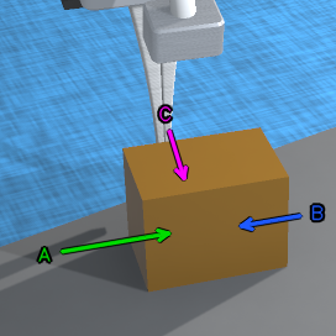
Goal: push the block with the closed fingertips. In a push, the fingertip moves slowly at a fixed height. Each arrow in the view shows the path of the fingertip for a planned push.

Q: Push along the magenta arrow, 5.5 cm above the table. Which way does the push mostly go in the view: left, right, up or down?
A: down

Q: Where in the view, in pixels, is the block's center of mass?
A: [205, 207]

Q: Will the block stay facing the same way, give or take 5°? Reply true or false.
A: false
